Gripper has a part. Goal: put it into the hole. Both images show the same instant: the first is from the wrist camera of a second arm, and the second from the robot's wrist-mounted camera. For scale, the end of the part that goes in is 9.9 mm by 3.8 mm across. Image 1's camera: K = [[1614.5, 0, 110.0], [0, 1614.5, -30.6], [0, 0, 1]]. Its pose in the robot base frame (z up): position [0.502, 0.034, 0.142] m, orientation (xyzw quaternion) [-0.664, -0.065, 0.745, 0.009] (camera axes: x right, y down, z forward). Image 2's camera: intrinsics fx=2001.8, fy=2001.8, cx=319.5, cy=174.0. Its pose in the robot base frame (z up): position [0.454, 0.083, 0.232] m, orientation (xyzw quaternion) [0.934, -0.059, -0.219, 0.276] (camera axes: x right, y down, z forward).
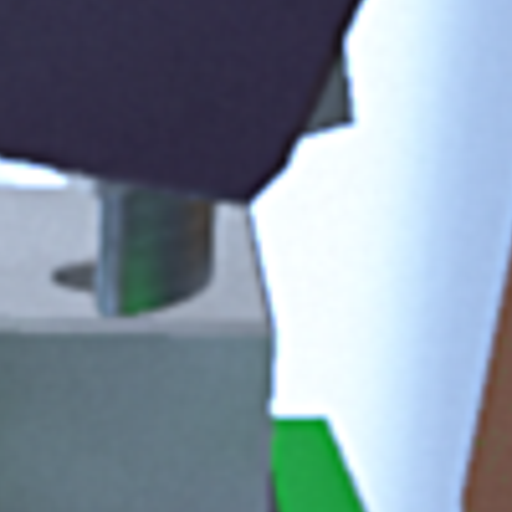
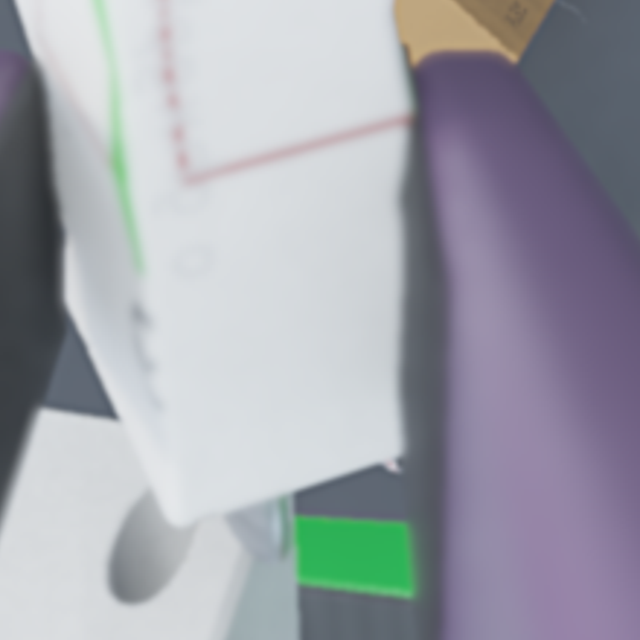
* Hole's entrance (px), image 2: (153,536)
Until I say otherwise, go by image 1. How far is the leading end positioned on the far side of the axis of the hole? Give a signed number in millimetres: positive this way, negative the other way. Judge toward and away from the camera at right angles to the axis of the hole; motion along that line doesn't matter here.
-6
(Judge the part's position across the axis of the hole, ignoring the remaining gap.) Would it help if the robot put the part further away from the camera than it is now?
Yes
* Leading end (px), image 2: (251,513)
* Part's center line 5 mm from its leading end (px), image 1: (157,230)
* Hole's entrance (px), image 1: (129,276)
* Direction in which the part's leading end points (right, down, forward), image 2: [0.05, 0.79, 0.61]
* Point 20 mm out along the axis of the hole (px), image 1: (138,18)
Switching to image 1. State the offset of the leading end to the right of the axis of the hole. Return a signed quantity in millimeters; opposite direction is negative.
2
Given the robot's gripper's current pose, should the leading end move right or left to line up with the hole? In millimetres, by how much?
Left, 2 mm
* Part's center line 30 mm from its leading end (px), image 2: (212,137)
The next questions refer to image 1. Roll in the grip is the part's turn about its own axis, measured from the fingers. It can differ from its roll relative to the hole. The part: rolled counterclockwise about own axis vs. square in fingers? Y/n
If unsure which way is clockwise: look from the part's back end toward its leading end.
Yes
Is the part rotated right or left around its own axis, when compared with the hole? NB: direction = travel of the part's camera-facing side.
Right
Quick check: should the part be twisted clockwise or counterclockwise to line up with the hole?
clockwise
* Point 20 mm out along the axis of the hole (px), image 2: (128,305)
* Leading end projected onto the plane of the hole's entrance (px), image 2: (253,534)
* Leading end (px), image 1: (155,296)
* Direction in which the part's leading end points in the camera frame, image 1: [-0.02, 0.96, 0.29]
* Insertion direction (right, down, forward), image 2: [0.02, 0.79, 0.61]
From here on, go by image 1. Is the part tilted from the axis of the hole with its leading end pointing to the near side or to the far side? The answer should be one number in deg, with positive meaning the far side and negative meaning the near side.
-2
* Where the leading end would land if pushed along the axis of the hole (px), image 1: (154,322)
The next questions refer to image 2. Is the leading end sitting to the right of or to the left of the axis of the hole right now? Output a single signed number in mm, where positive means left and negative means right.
-6
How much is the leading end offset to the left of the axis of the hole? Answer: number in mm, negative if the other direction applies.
-6
